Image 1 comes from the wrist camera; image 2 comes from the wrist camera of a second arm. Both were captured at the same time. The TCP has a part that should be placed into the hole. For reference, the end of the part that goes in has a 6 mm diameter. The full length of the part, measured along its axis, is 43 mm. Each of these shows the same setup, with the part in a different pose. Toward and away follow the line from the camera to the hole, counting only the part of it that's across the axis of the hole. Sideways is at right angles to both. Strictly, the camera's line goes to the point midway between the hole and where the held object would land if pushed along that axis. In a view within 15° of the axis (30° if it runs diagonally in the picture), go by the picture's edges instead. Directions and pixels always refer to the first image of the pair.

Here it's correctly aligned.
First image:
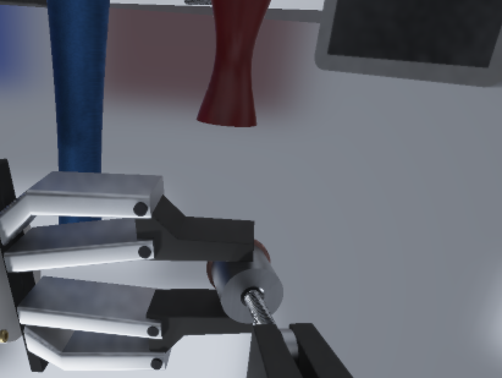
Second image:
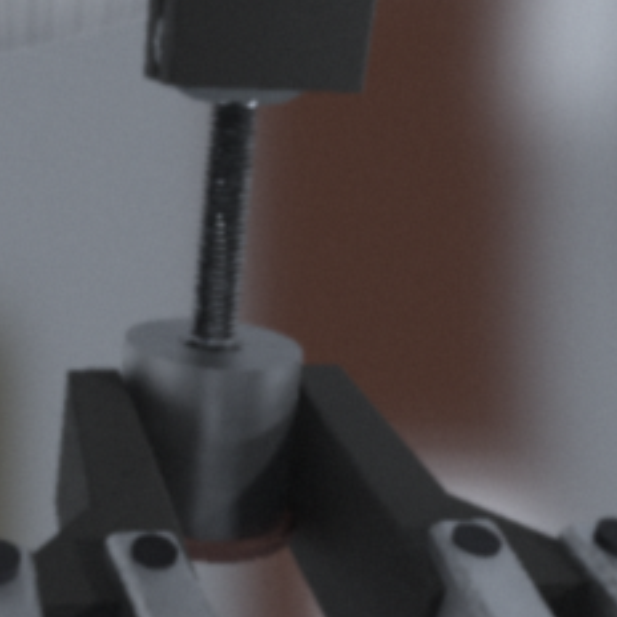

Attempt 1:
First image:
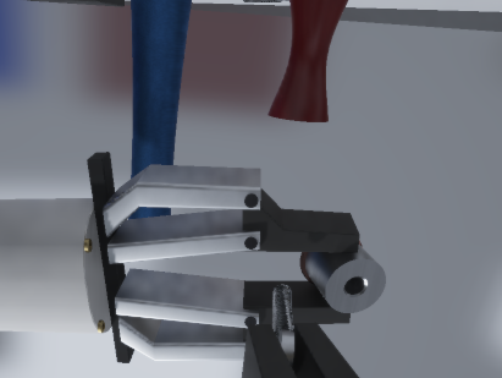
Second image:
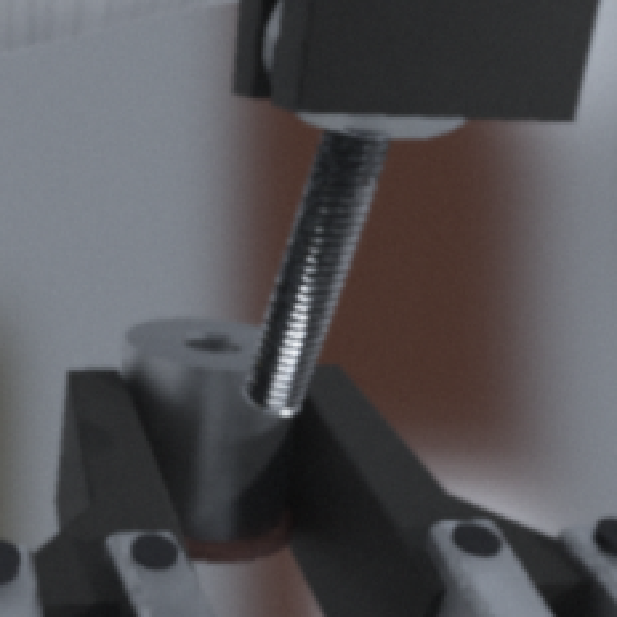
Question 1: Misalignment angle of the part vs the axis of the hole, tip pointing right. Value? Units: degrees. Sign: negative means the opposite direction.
15

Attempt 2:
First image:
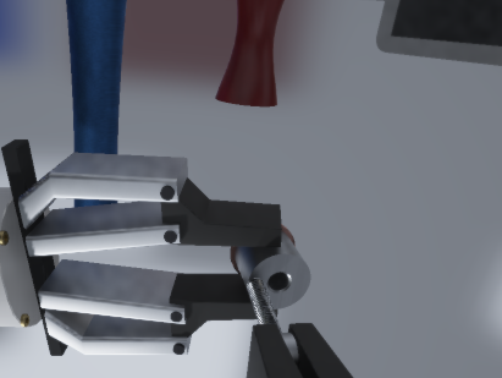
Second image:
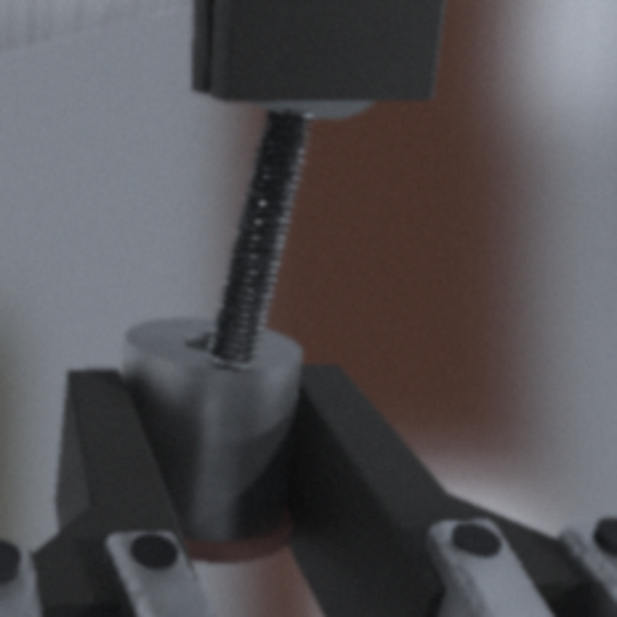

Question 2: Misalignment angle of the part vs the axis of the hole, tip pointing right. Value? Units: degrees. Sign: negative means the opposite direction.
4

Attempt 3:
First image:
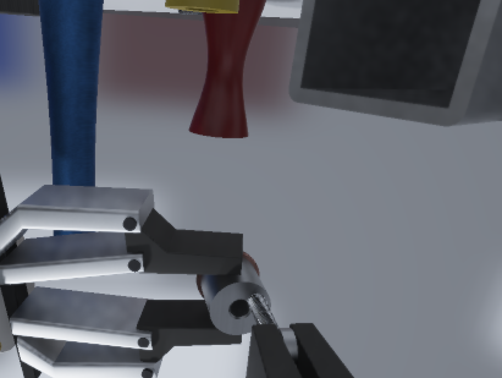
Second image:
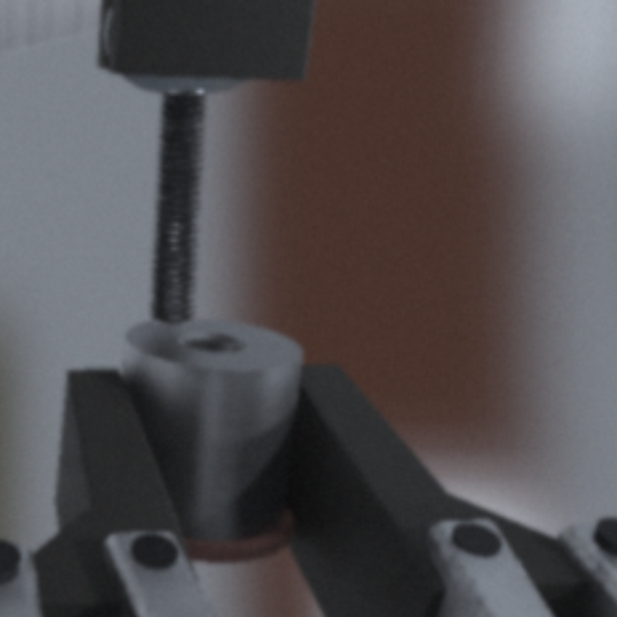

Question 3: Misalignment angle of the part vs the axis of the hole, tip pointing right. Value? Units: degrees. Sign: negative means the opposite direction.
1

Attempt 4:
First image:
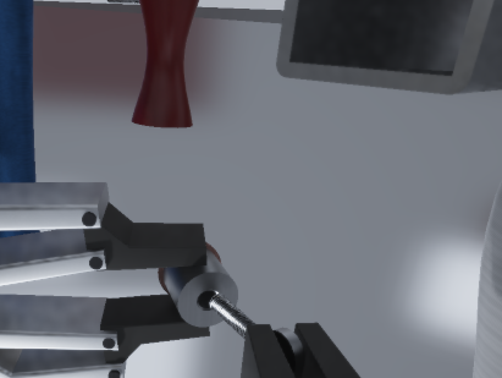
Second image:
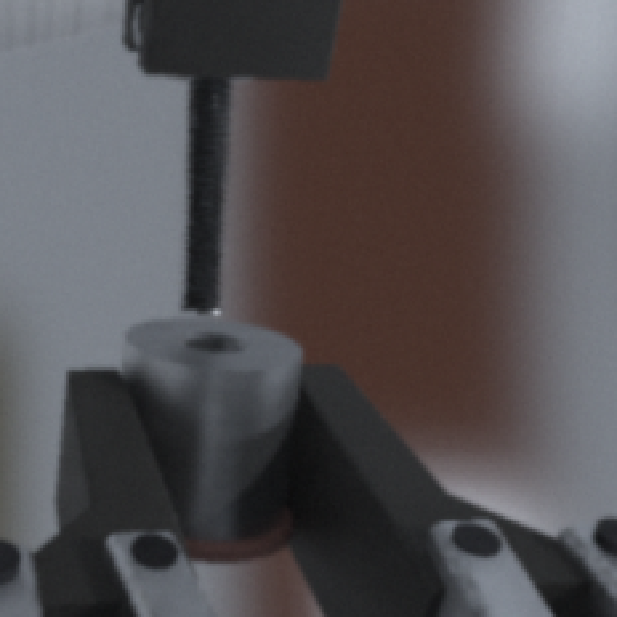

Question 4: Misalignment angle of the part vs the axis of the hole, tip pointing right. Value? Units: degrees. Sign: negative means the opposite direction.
-10

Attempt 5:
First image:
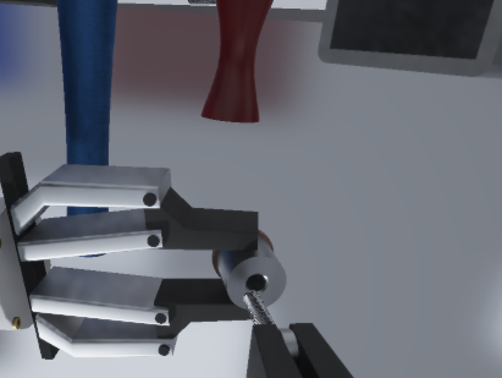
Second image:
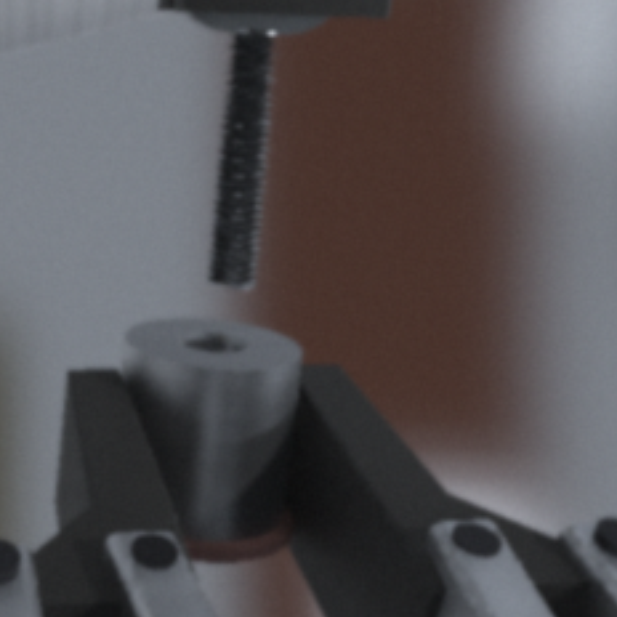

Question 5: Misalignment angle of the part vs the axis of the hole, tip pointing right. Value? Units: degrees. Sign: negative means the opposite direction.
-1
